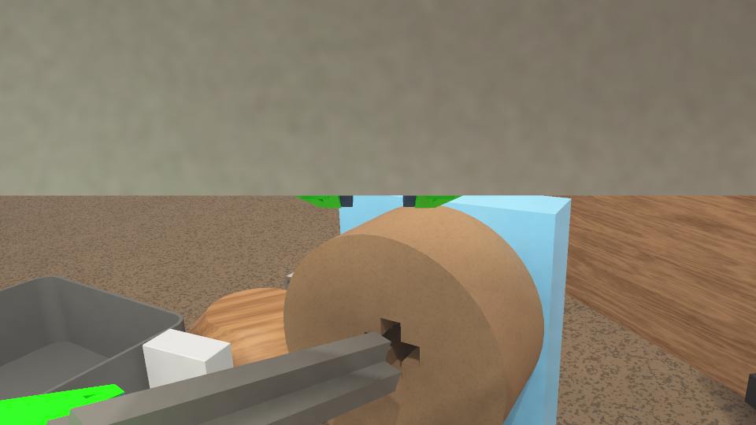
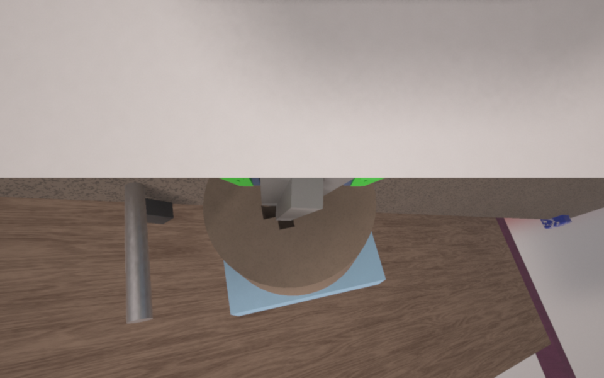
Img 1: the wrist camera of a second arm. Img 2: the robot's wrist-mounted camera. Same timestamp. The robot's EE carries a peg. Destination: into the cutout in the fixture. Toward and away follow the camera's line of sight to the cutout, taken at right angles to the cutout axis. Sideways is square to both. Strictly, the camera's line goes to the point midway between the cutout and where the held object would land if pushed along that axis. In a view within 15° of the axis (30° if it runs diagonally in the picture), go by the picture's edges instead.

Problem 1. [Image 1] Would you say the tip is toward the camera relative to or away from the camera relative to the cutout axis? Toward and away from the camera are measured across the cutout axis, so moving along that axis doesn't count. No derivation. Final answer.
Away
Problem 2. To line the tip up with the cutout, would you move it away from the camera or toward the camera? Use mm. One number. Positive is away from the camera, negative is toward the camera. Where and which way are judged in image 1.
-2
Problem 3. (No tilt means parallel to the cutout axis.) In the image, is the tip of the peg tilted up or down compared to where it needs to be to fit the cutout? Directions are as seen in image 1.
down
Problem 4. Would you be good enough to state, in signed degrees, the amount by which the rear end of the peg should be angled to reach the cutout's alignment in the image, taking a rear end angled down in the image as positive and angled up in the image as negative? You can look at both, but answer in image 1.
+14°
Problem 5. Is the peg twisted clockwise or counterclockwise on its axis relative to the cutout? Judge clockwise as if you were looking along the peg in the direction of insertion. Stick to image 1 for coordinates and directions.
Clockwise
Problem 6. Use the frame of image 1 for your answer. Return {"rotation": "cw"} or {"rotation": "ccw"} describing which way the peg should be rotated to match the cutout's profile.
{"rotation": "ccw"}
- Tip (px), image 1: x=373, y=365
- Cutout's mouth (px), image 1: x=391, y=349
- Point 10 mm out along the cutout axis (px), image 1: x=377, y=361
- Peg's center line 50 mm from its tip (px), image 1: x=275, y=398
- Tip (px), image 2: x=283, y=198
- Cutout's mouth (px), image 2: x=283, y=208
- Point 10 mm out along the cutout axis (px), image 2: x=281, y=202
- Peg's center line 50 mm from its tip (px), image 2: x=290, y=188
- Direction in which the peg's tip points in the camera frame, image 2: [-0.11, 0.12, 0.99]
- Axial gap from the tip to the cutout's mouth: 11 mm
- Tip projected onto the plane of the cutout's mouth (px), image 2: x=284, y=205
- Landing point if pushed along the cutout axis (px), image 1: x=388, y=351
